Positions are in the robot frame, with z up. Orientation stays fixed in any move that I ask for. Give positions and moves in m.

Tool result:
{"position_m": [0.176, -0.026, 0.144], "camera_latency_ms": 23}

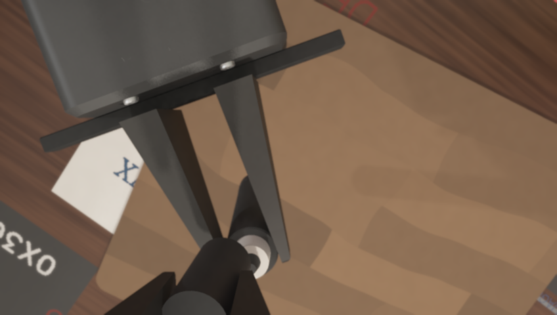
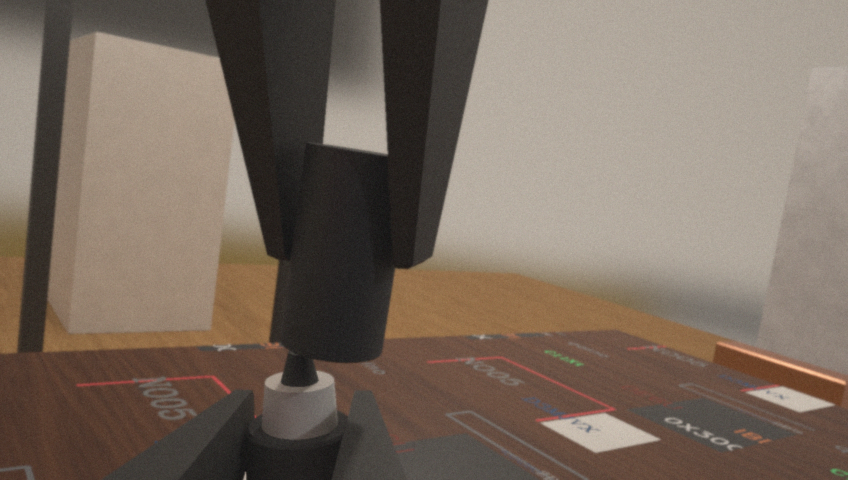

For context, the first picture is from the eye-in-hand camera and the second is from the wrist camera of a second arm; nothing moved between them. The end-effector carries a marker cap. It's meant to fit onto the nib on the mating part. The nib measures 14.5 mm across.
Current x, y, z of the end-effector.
[0.176, -0.026, 0.144]

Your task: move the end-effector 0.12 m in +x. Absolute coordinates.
[0.296, -0.026, 0.144]
